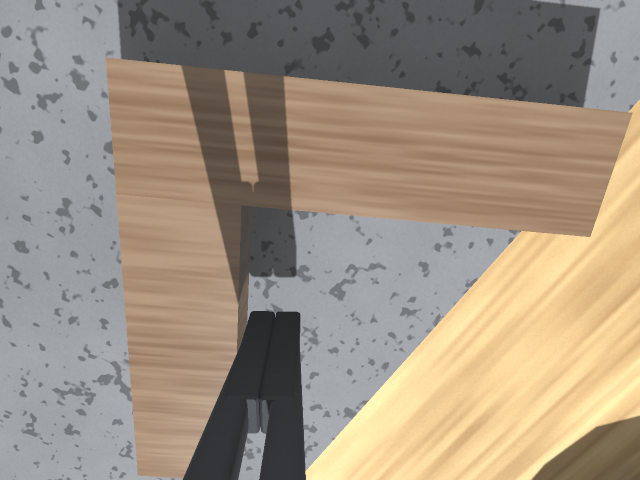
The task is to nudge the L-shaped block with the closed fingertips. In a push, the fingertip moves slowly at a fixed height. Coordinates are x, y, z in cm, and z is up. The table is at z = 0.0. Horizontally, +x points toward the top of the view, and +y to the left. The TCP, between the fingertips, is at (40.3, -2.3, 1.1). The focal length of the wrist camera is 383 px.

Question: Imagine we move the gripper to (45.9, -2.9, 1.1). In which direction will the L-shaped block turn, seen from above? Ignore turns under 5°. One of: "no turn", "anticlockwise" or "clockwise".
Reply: no turn

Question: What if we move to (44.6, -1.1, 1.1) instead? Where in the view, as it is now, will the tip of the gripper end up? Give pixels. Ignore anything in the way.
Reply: (219, 170)
